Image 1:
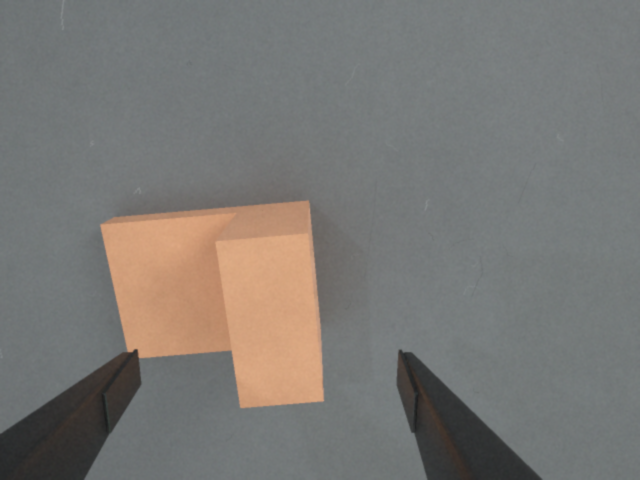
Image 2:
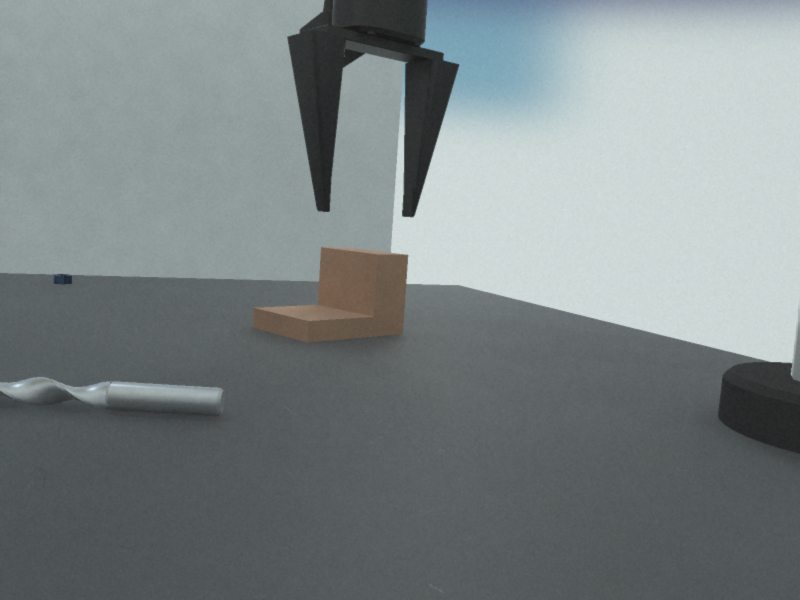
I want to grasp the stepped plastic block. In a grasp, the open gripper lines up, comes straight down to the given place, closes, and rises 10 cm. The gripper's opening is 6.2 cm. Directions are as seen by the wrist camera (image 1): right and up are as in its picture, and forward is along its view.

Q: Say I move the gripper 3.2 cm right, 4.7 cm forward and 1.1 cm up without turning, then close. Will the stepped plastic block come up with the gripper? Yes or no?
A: No

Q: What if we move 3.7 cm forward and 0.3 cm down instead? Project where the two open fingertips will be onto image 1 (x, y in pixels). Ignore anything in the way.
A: (185, 345) and (377, 345)

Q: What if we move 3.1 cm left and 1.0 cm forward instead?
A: (35, 356) and (272, 356)
